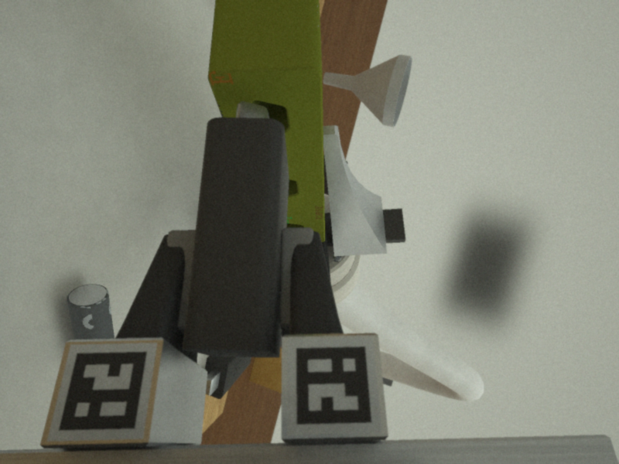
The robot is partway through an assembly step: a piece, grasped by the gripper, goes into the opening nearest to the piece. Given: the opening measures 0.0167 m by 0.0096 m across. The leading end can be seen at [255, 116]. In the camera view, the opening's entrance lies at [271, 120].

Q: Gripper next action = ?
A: Tilt the piece's back end 3 degrees toward the viewer, pivoting on its leading end. Twist it 3 degrees anticlockwise, as seen from its back end. Shift the piece 4.5 mm to the right and 7.6 mm away from the viewer. Then slide it straight in.
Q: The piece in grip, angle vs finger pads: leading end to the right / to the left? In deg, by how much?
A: Right, 2 degrees
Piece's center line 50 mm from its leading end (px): [241, 297]
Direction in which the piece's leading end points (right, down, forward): [0.02, -0.94, 0.34]
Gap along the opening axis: 4.9 mm
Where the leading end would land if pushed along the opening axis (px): [256, 102]
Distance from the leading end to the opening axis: 8.8 mm
